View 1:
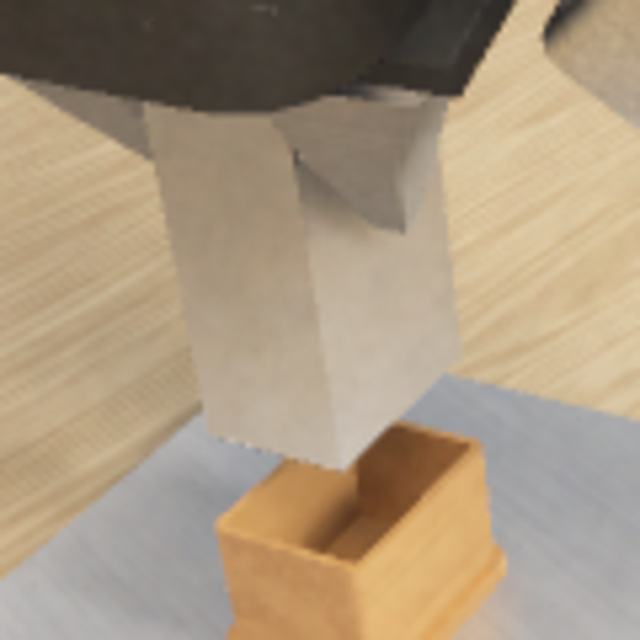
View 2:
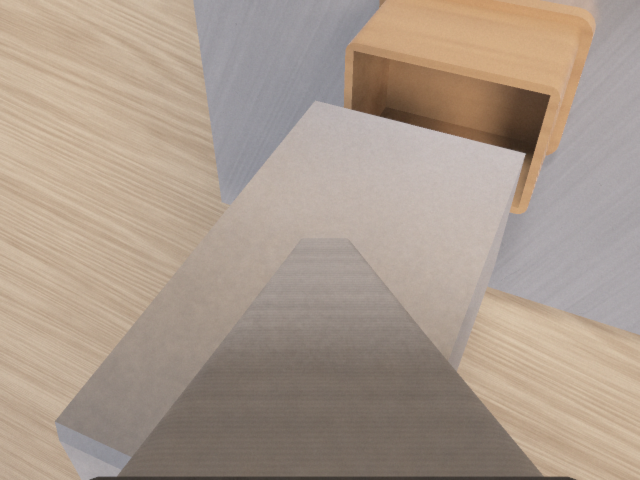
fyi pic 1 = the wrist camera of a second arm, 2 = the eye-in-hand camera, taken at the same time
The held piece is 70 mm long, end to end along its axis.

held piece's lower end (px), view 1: (338, 401)
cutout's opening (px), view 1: (351, 484)
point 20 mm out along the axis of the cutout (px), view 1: (336, 384)
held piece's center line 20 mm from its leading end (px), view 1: (322, 295)
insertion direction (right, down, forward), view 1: [0.07, 0.80, 0.59]
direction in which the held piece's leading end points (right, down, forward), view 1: [0.08, 0.80, 0.59]
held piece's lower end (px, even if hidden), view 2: (410, 181)
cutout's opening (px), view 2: (438, 131)
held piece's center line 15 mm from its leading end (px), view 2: (381, 234)
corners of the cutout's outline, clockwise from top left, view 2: (353, 50), (550, 95), (518, 208), (349, 160)
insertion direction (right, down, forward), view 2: [0.41, -0.65, 0.64]
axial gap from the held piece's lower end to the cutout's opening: 1.66 cm
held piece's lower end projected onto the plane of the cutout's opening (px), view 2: (437, 131)
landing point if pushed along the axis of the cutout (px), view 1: (351, 483)
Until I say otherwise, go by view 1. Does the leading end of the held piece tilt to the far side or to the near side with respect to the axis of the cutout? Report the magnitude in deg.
0 deg
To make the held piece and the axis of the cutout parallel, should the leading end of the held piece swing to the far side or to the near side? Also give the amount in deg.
0 deg
